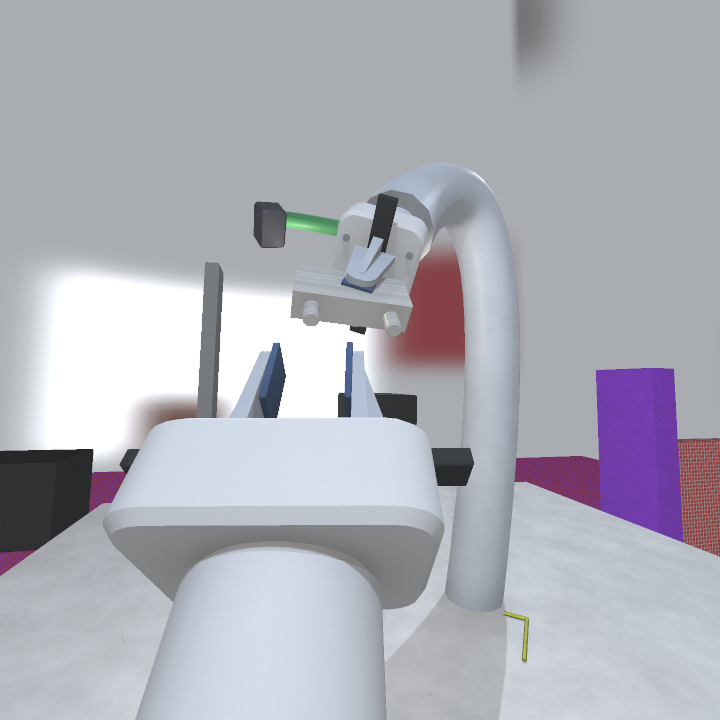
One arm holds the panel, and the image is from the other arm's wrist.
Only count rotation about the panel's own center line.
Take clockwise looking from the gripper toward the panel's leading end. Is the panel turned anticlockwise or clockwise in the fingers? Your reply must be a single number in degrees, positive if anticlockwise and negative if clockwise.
0
